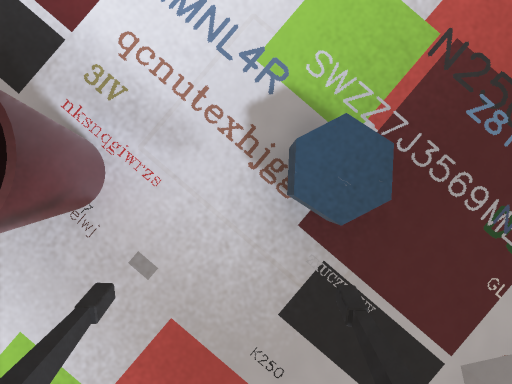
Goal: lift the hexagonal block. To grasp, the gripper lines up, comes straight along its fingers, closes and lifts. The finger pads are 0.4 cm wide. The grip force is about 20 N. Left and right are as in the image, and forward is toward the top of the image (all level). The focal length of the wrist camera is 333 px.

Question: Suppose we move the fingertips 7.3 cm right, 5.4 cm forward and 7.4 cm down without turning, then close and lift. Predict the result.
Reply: It's held firmly, and lifts cleanly.
